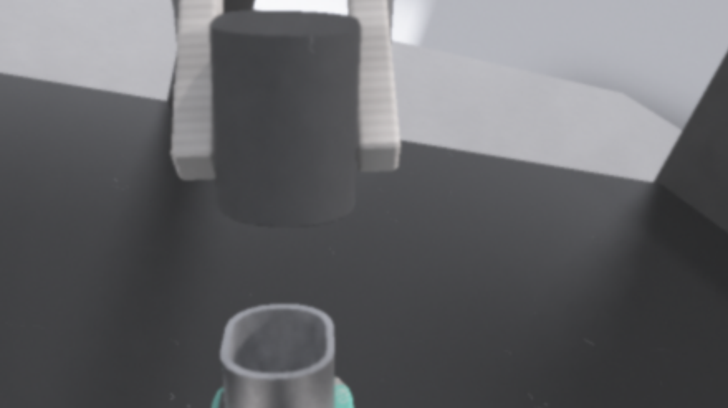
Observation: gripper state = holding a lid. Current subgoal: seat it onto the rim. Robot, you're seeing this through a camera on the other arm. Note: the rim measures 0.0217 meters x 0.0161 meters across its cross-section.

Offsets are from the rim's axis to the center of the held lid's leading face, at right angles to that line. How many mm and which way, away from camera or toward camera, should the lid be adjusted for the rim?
8 mm toward the camera.

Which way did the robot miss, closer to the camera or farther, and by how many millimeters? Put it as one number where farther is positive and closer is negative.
+8 mm

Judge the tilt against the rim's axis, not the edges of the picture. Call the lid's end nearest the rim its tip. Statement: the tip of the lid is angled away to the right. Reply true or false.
false

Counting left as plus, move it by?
2 mm
